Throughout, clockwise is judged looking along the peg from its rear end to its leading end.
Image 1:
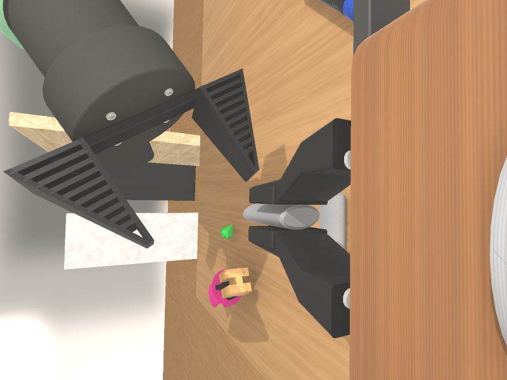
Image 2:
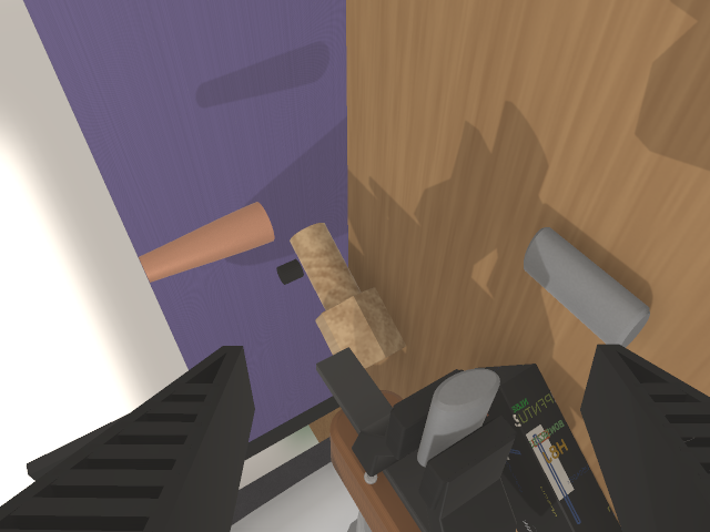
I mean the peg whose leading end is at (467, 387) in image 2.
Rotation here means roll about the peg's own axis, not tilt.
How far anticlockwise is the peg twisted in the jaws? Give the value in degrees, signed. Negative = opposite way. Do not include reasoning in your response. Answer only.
5
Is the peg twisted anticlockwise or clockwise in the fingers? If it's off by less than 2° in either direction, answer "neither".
Anticlockwise
